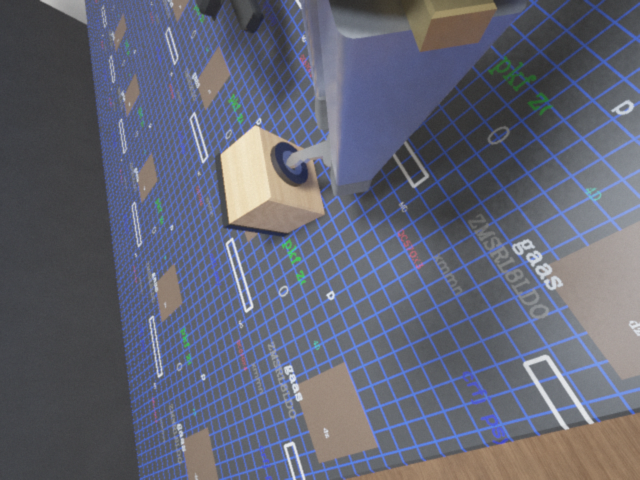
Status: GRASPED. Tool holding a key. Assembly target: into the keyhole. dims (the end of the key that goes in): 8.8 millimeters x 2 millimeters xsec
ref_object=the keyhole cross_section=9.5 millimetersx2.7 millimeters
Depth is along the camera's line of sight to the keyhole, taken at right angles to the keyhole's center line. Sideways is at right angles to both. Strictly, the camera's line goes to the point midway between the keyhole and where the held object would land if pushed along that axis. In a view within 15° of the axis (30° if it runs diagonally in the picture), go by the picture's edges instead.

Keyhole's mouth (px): (292, 162)
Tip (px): (287, 163)
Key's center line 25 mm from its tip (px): (322, 150)
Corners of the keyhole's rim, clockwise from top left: (289, 154), (292, 156), (295, 170), (292, 169)
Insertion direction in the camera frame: [-0.75, 0.33, 0.57]
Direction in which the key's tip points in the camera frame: [-0.73, 0.08, 0.67]
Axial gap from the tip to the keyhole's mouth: 3.2 mm
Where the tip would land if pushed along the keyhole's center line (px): (283, 165)
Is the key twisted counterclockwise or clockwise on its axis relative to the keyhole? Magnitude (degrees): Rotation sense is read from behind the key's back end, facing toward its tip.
Unclear from this view: probably between 27.0° clockwise and 1.0° counterclockwise. I'd look again from closer, or from another side.
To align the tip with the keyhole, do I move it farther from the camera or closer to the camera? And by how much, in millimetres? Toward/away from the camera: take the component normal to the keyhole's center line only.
Farther, 9.0 mm
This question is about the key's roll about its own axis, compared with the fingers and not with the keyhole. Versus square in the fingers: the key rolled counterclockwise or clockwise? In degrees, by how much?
Can't tell exactly from this view: probably between 21.0° clockwise and 8.0° counterclockwise. I'd look again from closer, or from another side.
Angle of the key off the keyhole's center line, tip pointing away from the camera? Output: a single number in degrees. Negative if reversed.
12.5
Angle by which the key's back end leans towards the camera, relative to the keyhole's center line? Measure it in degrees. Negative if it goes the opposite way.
12.5
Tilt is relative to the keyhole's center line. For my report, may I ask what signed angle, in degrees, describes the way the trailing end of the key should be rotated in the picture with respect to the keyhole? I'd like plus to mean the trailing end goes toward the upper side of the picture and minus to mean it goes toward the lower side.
+9.9°
